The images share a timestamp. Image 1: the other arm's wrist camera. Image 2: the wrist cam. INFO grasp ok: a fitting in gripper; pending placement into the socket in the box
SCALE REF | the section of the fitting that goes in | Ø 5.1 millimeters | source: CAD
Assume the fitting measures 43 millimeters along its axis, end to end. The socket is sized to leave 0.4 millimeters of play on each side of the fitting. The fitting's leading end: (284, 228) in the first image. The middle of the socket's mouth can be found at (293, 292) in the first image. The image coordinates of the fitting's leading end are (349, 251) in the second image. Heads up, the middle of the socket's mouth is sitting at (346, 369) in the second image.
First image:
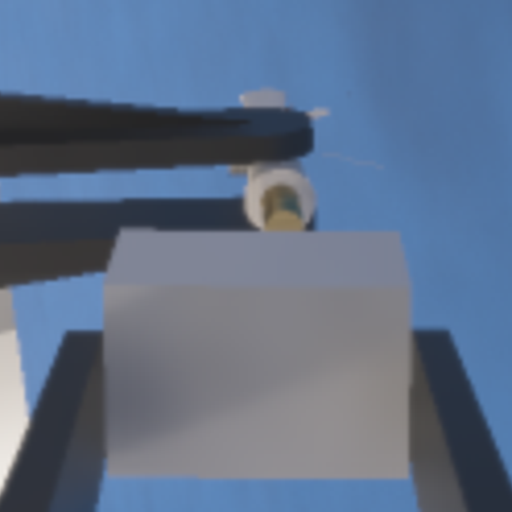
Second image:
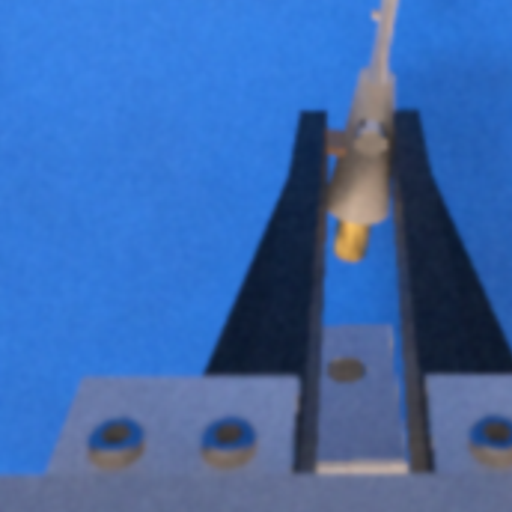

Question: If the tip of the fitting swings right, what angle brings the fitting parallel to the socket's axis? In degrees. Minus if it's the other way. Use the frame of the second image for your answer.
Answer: +8.6
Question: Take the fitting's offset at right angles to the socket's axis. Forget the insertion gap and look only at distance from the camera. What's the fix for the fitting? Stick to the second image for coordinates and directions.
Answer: Move it away from the camera.
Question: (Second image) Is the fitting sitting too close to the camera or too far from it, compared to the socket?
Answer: Too close
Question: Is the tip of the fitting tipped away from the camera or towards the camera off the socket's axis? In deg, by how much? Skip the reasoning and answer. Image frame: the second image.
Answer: Away, 4.0°
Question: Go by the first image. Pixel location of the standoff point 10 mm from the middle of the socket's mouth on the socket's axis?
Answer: (293, 260)
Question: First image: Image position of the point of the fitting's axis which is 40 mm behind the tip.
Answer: (264, 103)
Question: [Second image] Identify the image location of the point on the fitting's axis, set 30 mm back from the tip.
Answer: (380, 59)
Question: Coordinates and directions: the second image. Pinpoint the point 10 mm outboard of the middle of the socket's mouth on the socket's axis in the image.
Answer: (345, 308)
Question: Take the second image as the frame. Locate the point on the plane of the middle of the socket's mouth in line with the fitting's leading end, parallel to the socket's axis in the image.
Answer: (351, 373)
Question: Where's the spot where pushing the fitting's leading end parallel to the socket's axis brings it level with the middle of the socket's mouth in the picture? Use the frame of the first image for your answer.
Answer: (284, 286)
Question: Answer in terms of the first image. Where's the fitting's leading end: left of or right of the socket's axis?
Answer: Left
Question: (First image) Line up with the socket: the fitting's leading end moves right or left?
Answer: Right
